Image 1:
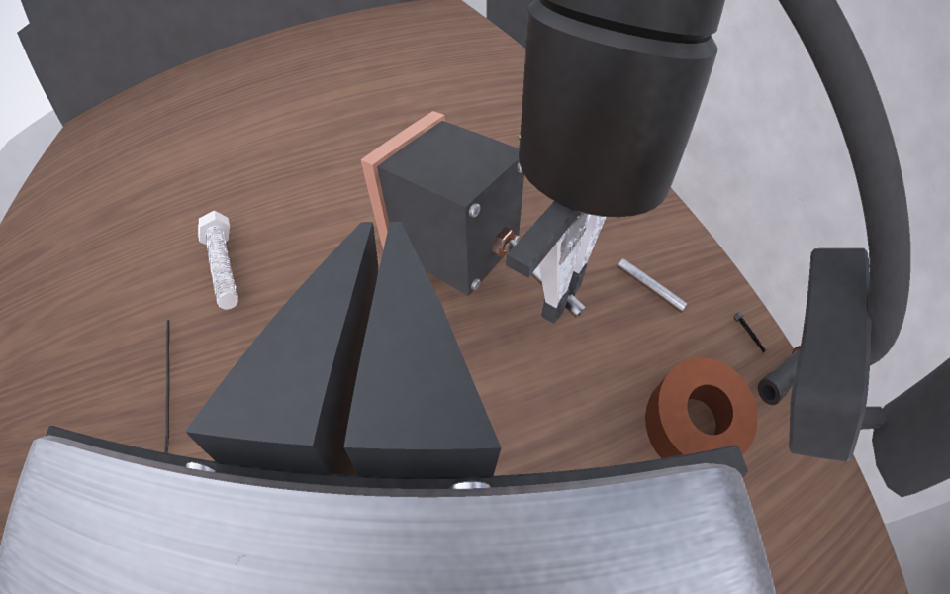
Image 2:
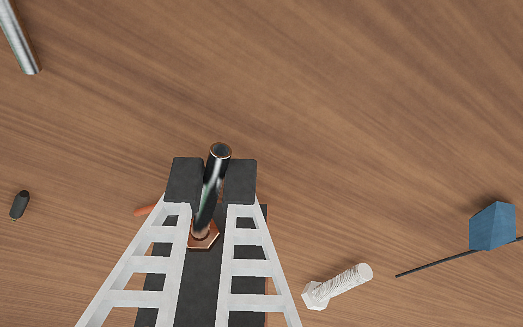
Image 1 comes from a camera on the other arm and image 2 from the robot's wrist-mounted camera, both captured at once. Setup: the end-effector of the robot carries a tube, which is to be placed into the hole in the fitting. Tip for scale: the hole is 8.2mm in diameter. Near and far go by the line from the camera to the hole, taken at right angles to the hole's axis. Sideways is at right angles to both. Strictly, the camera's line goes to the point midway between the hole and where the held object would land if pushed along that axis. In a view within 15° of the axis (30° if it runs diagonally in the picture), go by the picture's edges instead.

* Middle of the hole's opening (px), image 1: (507, 244)
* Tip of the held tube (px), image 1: (509, 245)
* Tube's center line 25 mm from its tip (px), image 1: (541, 275)
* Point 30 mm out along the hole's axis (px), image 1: (555, 269)
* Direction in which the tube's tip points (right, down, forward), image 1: [-0.64, -0.67, 0.39]
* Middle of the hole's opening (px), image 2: (200, 231)
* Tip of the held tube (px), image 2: (199, 230)
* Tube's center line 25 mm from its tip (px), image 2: (207, 199)
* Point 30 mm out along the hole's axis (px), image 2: (189, 196)
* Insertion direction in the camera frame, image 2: [-0.01, 0.61, 0.79]
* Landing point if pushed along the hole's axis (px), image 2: (199, 232)
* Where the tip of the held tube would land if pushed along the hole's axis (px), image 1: (507, 244)
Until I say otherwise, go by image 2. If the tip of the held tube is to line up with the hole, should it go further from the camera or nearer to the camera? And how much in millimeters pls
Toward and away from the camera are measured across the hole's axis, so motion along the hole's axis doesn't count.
0.1 mm further
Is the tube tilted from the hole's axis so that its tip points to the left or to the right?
Left
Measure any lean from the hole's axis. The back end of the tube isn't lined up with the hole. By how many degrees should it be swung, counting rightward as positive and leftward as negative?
-15.4°
